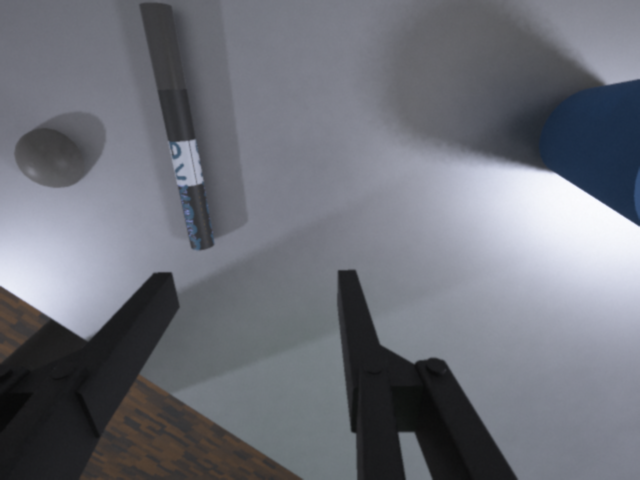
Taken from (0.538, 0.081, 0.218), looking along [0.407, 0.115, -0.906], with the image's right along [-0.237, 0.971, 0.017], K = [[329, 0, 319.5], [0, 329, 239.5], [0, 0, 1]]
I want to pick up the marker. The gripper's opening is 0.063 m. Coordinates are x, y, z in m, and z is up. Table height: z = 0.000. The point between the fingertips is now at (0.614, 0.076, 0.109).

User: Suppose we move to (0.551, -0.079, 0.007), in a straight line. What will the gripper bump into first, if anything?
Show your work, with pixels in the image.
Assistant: Path of the gripper's tip: (257, 289) to (22, 35)
Height above the table: 0.109 m to 0.007 m
Nothing is in the way.
Answer: Nothing

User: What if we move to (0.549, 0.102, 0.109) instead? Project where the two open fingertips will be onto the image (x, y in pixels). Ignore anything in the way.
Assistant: (272, 141) and (467, 140)

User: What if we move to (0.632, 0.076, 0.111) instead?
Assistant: (172, 329) and (326, 327)
